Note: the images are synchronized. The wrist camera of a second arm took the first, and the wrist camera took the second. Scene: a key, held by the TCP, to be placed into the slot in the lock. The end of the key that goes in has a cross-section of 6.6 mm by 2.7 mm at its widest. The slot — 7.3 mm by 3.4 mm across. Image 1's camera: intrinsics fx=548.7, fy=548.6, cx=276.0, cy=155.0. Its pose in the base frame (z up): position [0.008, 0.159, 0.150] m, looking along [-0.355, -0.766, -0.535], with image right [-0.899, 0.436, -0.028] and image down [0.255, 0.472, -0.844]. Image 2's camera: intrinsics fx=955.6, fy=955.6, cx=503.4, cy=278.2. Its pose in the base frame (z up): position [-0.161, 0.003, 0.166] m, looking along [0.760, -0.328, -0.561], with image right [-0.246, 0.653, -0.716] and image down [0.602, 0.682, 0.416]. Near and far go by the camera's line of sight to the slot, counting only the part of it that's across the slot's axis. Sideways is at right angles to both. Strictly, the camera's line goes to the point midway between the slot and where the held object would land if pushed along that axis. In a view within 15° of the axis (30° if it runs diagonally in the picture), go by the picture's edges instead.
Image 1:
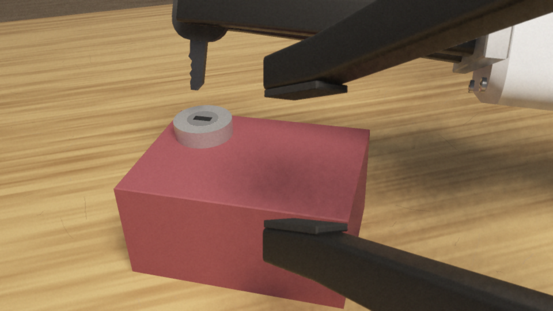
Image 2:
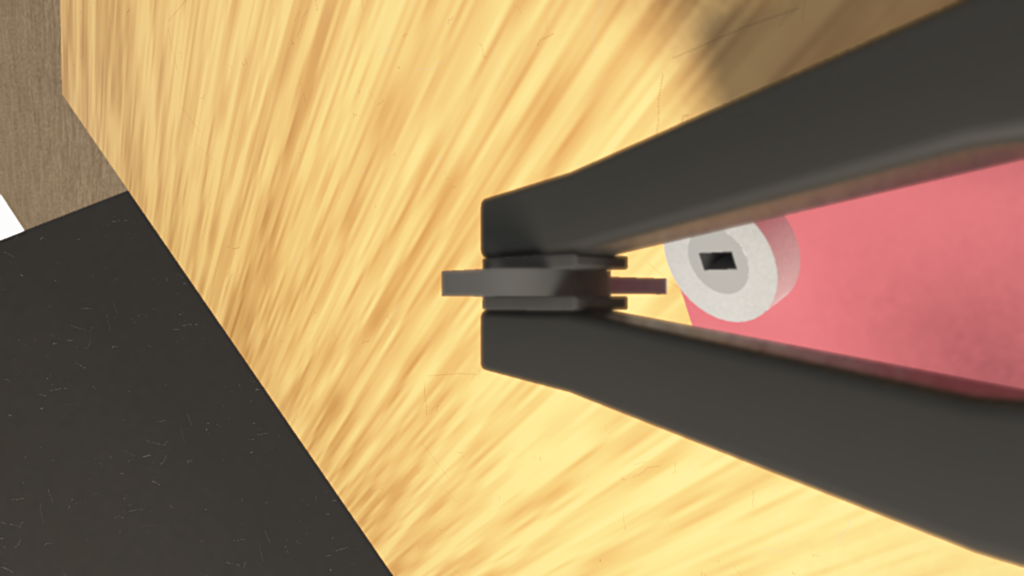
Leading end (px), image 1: (194, 90)
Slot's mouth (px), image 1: (202, 118)
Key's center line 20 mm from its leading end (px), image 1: (199, 38)
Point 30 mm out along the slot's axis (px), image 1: (194, 47)
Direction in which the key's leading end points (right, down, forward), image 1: [-0.11, 0.98, 0.14]
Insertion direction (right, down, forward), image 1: [0.03, 0.84, 0.54]
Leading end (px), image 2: (662, 286)
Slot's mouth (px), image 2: (717, 260)
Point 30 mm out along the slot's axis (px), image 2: (603, 339)
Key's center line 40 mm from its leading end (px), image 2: (473, 282)
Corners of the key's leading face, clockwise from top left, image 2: (658, 278), (667, 278), (667, 294), (658, 294)
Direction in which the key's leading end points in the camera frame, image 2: [0.77, 0.02, 0.63]
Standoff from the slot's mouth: 12.0 mm
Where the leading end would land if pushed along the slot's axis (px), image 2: (705, 257)
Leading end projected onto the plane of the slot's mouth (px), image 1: (197, 117)
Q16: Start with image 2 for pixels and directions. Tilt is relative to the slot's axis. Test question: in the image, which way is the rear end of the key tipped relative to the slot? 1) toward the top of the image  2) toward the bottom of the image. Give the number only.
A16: 1
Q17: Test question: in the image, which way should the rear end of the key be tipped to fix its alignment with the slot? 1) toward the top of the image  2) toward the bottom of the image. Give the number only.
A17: 2
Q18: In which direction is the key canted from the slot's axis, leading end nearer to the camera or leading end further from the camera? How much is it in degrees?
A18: Further, 13 deg
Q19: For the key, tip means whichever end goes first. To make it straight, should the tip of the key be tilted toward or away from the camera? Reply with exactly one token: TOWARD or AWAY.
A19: TOWARD
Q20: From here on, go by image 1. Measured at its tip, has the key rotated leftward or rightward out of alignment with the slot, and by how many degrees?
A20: Leftward, 12°
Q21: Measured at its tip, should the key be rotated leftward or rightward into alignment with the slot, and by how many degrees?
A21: Rightward, 12°
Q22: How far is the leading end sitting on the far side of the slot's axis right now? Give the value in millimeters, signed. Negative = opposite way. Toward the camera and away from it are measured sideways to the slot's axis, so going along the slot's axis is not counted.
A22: 1.6
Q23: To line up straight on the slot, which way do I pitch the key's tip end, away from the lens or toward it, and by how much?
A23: Away from the lens, 23°
